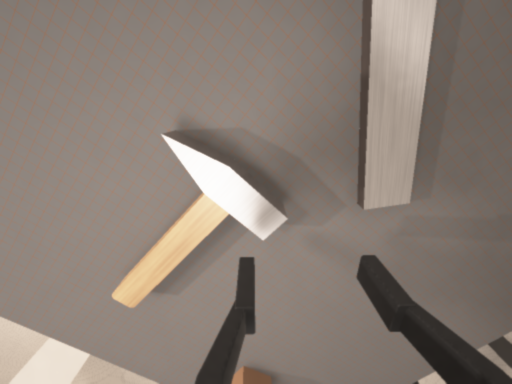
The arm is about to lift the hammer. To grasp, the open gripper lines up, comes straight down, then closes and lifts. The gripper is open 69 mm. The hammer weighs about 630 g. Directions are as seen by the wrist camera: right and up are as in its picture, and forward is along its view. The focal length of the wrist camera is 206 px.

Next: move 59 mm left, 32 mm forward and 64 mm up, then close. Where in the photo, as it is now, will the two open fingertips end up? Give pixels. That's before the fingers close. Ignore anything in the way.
(183, 175) and (267, 174)

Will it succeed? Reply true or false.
true

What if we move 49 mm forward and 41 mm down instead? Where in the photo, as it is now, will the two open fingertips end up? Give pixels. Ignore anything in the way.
(255, 293) and (331, 292)

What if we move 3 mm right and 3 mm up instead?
(258, 263) and (362, 261)

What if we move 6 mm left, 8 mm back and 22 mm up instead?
(245, 237) and (355, 235)

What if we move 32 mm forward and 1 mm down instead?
(255, 254) and (339, 253)

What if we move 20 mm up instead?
(254, 237) and (358, 236)

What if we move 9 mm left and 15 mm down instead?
(241, 291) and (345, 289)

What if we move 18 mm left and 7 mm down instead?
(227, 279) and (330, 277)

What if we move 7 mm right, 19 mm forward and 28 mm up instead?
(264, 221) and (355, 220)
